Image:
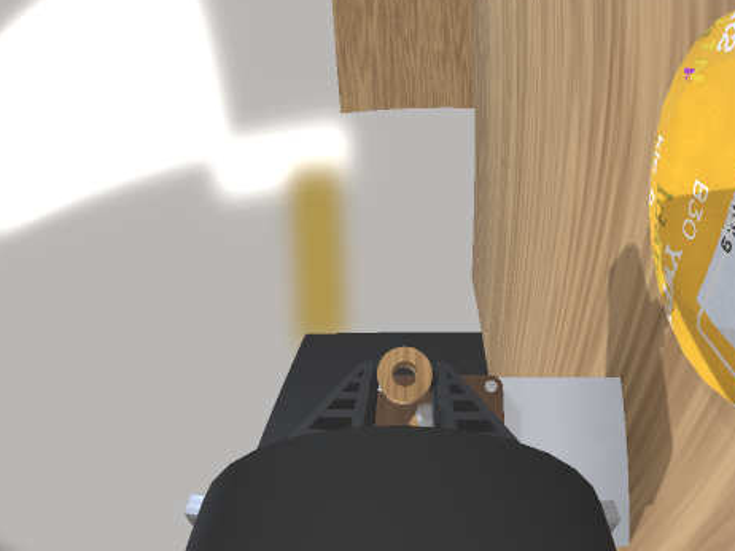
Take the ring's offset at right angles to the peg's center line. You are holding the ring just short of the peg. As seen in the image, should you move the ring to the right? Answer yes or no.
Yes
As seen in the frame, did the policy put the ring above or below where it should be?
Above
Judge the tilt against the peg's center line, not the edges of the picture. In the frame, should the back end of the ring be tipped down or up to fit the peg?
up
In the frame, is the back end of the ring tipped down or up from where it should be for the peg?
down
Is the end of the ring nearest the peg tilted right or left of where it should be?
left
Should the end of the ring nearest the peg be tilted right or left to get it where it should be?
right
